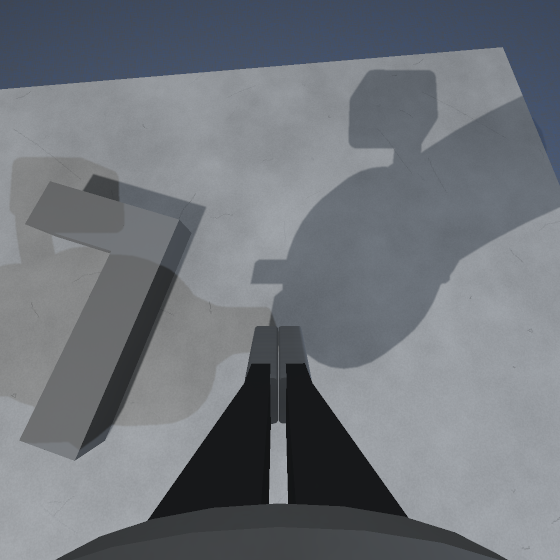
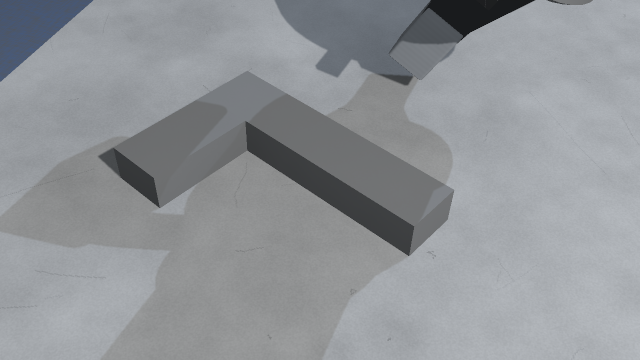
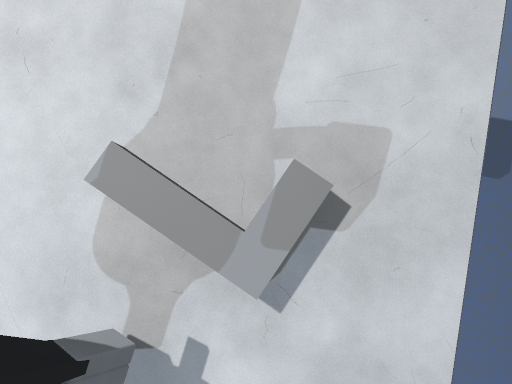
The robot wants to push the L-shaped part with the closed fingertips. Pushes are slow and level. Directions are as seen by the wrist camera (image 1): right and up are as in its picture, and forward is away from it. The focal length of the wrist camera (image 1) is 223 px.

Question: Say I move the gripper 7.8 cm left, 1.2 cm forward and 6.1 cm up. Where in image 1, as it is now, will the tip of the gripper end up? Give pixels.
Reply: (128, 220)

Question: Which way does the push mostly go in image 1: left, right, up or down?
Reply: left

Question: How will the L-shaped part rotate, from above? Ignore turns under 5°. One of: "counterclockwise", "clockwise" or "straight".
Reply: counterclockwise

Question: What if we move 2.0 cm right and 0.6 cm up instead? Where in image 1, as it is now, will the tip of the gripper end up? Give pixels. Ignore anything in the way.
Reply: (321, 331)

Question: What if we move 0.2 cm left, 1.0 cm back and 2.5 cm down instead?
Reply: (274, 408)
